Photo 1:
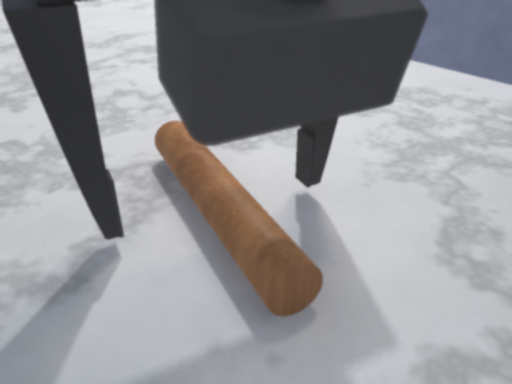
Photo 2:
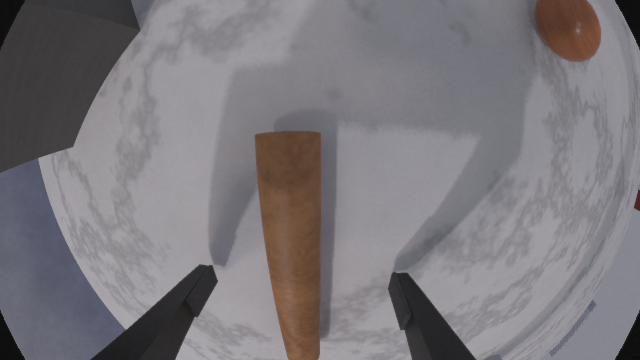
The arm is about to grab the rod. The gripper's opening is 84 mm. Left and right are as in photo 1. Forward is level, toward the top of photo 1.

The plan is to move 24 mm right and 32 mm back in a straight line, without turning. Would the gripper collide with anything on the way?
No
